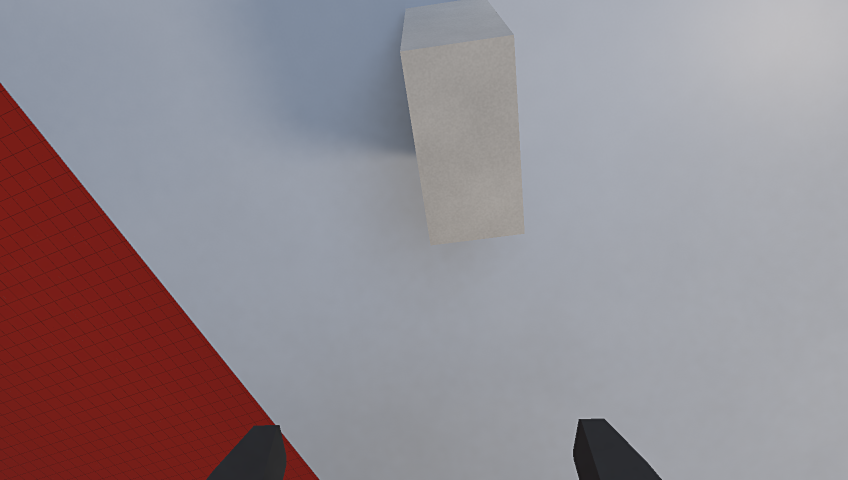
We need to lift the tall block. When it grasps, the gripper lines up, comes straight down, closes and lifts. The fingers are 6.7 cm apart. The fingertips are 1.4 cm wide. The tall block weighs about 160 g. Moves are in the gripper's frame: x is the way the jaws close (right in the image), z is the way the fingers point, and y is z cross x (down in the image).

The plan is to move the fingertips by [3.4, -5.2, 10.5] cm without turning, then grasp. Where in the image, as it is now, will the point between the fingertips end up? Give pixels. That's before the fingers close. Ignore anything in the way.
[519, 82]

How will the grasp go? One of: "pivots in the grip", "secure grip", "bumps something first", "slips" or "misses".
bumps something first

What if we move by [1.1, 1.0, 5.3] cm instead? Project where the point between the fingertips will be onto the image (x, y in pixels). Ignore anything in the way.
[461, 323]

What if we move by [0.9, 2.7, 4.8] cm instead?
[454, 373]
